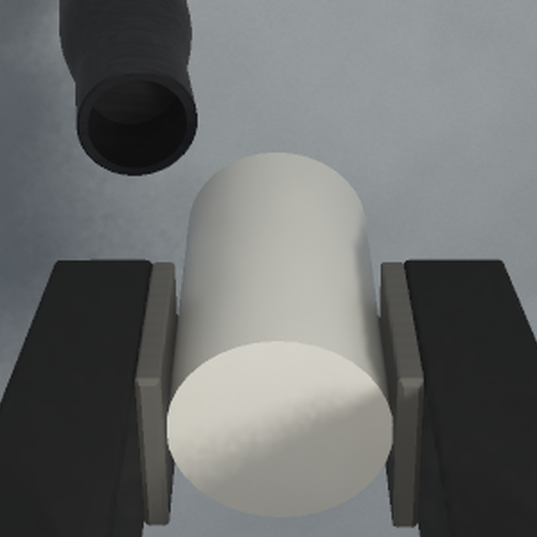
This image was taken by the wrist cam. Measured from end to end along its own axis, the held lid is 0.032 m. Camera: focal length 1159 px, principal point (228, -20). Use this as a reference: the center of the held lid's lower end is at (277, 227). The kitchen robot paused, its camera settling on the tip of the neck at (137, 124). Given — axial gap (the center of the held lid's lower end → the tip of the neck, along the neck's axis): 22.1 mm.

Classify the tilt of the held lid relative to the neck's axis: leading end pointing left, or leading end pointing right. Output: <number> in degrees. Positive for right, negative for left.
9
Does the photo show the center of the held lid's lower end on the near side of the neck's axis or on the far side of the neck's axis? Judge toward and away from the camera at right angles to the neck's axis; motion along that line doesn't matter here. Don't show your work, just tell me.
far side
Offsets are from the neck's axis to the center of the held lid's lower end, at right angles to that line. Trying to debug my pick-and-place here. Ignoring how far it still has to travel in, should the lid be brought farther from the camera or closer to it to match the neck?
Closer
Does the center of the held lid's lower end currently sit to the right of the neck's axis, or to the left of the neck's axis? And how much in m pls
right, 0.0140 m
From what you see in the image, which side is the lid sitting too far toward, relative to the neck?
The right
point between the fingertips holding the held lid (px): (278, 329)
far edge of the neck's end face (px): (149, 175)
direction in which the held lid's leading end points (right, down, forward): [0.03, -0.38, 0.92]
